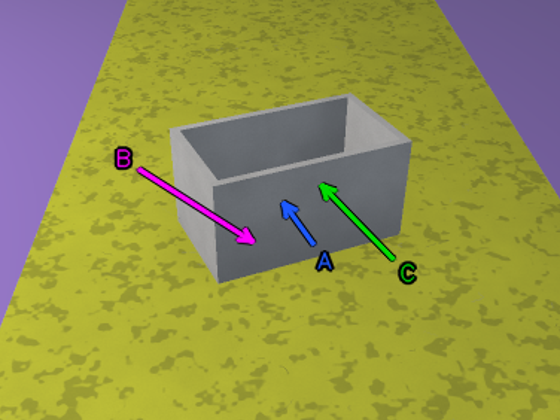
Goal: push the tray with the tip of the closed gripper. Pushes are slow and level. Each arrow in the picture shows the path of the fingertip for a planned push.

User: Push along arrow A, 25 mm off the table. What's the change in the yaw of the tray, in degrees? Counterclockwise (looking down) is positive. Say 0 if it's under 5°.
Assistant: -12
